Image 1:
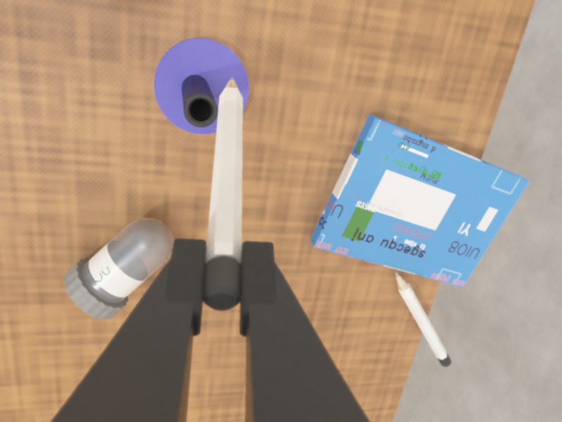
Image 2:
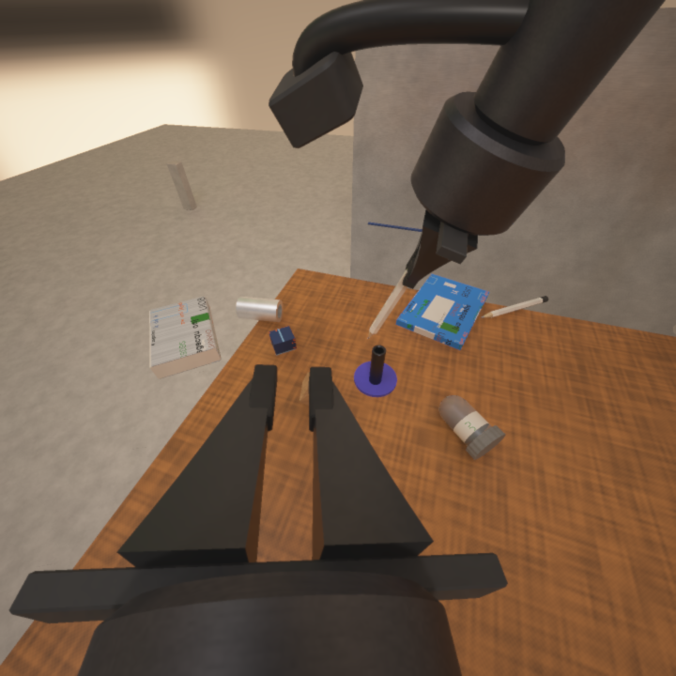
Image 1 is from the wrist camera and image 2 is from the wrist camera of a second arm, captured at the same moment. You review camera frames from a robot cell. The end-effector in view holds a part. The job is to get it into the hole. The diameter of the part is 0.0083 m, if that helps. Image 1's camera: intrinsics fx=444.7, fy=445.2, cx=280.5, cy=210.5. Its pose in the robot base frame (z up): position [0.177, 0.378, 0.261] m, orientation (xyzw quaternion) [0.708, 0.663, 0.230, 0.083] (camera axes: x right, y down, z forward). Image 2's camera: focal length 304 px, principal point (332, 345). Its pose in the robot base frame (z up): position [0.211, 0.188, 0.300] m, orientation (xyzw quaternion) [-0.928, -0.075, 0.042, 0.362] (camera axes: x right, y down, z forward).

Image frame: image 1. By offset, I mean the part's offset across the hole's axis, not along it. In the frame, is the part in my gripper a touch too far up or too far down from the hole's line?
up
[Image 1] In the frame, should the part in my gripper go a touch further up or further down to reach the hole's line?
down
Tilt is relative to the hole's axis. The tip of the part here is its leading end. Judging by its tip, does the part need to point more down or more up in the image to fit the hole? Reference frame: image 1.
down
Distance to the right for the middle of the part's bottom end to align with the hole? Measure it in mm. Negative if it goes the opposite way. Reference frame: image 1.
-12.7
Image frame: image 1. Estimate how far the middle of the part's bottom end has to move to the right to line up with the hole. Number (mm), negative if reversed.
-12.7
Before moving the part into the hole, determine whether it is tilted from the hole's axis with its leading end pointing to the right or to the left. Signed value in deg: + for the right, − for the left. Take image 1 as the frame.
8
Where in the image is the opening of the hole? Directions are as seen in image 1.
(200, 110)
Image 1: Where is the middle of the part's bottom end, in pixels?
(232, 78)
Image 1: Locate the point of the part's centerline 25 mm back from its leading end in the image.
(230, 111)
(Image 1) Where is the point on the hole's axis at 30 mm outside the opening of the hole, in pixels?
(206, 131)
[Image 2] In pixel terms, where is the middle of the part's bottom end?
(368, 338)
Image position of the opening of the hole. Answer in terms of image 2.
(379, 349)
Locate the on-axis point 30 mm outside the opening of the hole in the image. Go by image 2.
(382, 326)
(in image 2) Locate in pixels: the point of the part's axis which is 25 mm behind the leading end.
(377, 324)
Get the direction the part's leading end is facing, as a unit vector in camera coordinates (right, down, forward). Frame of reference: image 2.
[-0.24, 0.50, 0.83]
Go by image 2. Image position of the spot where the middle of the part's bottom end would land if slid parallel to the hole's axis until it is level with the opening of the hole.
(368, 338)
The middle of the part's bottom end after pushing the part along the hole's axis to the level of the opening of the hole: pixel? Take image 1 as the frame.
(232, 78)
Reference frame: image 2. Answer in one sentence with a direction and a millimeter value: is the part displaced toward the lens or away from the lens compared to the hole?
It is displaced 12.9 mm away from the lens.
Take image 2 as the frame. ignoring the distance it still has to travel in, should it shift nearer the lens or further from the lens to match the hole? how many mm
nearer the lens, 12.9 mm
